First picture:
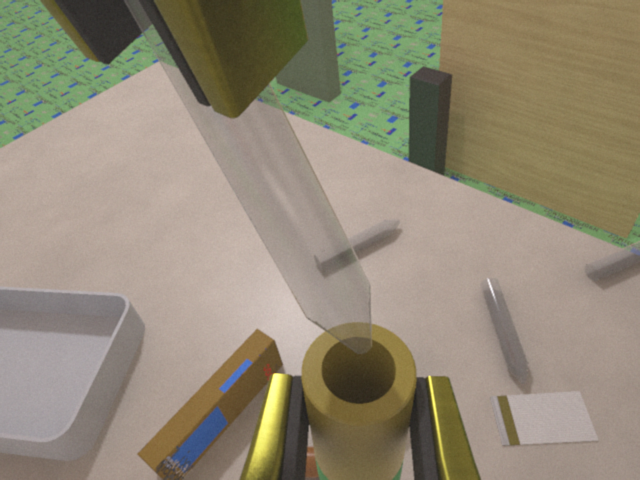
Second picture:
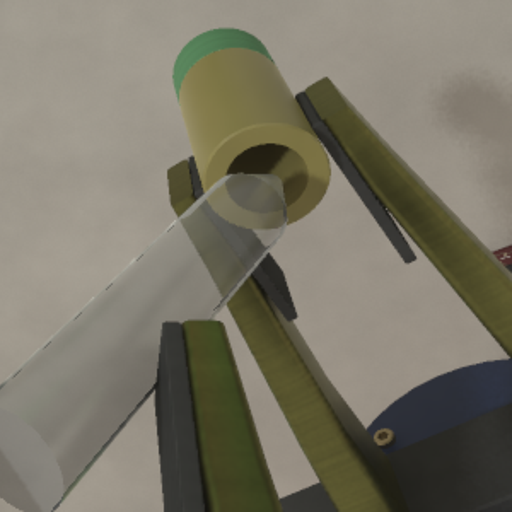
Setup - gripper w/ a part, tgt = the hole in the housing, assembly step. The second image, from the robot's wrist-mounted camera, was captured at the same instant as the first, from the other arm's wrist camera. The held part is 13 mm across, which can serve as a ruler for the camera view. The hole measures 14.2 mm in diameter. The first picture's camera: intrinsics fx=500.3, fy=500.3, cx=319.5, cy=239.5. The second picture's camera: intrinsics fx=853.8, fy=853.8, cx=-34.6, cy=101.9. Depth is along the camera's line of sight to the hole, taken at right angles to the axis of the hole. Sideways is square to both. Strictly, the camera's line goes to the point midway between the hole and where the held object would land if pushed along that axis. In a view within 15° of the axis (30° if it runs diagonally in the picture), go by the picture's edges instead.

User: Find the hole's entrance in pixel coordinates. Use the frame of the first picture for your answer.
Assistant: [358, 368]

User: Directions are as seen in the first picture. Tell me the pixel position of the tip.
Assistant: [363, 348]

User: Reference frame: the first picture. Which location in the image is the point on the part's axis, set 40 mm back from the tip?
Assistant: [260, 156]

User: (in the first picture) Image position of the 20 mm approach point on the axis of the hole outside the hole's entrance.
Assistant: [358, 305]

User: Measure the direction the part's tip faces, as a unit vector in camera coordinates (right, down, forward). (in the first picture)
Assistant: [0.44, 0.83, 0.34]

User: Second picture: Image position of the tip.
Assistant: [272, 183]

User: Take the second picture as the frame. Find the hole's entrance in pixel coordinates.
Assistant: [266, 178]

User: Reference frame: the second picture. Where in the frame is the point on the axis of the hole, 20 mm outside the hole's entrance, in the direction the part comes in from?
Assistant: [293, 243]

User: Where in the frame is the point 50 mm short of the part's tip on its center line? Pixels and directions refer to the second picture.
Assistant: [132, 332]

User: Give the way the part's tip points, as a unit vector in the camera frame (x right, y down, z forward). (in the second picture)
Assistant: [0.62, -0.32, 0.72]

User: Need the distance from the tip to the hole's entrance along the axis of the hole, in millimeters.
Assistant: 4.7 mm

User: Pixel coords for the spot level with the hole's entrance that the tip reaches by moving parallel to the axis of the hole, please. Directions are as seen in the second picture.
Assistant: [267, 169]

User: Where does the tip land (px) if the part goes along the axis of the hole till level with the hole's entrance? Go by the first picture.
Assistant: [363, 361]

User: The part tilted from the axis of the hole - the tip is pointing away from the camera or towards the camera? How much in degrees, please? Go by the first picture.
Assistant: towards, 22°

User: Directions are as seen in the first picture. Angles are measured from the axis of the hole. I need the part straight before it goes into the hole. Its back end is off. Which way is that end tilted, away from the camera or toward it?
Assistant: Away from the camera.

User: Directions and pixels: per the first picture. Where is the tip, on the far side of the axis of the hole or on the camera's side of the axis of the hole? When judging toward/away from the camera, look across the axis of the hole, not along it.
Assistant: far side

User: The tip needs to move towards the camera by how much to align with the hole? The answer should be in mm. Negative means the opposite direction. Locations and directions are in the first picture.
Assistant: +1.6

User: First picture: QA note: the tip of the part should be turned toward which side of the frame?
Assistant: Left

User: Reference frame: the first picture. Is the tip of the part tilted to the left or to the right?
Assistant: The tip is tilted to the right.

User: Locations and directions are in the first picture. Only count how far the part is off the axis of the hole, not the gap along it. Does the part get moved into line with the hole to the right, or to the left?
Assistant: left

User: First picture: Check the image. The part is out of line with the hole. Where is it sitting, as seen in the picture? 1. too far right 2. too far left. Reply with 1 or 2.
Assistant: 1

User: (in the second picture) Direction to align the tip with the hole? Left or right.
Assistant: left

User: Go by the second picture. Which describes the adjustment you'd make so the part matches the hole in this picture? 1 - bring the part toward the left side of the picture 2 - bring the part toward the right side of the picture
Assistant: 1
